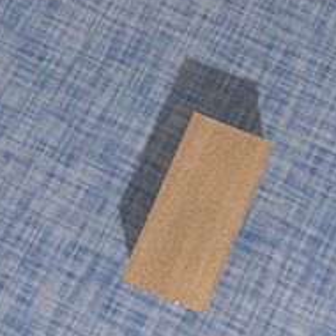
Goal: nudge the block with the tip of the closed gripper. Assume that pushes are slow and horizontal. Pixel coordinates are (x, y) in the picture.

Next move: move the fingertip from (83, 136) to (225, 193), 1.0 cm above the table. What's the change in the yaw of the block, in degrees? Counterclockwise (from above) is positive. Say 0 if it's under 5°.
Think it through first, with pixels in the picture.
In the picture, it goes mostly right.
The center of mass is at (199, 216).
The push's line passes above the center of mass.
Pushing right, above the center of mass, turns it clockwise.
Answer: -45
